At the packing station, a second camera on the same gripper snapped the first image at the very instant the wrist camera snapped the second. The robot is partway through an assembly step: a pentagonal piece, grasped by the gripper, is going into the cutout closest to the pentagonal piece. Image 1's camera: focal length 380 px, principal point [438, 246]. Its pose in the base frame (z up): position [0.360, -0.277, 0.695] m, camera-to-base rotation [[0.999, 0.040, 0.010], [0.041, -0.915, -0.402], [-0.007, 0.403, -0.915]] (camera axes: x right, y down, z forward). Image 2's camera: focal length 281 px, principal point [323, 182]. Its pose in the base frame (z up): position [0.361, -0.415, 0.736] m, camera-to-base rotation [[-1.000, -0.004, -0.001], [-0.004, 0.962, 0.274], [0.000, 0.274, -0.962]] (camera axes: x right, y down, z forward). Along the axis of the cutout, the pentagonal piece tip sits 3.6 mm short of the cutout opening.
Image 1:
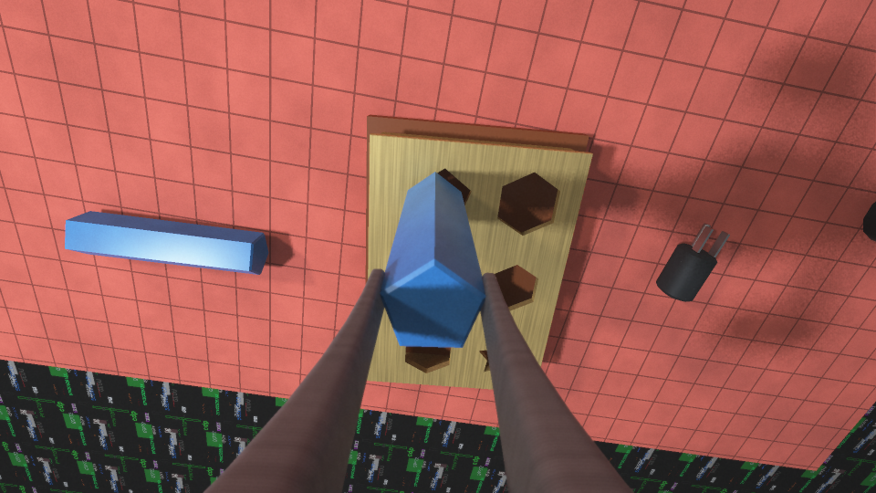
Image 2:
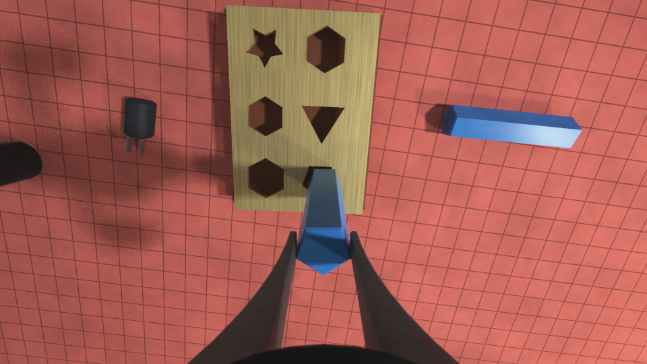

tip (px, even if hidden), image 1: [434, 198]
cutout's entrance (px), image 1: [442, 197]
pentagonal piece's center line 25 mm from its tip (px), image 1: [434, 211]
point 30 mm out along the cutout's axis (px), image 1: [442, 214]
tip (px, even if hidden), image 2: [324, 182]
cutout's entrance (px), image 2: [319, 181]
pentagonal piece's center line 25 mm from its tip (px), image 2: [324, 190]
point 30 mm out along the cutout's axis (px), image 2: [319, 190]
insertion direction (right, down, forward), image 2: [0.00, -0.27, 0.96]
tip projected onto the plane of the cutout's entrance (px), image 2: [324, 181]
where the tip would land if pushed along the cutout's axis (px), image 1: [434, 197]

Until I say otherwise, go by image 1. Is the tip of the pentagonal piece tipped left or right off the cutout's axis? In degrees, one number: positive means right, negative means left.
-1

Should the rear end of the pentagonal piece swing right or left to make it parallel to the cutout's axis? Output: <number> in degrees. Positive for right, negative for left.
-1

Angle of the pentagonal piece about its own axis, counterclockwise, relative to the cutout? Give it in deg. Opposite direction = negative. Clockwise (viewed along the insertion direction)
3

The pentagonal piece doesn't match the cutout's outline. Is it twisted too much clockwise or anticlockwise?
anticlockwise

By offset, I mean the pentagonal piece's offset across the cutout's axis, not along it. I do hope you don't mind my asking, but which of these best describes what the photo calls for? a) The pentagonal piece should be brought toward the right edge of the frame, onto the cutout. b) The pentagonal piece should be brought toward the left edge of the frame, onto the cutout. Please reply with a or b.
a

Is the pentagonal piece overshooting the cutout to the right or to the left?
left

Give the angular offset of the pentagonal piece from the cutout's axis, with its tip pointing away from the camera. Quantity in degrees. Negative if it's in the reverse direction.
1

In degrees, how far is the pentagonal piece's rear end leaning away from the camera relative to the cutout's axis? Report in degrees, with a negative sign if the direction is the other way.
-1
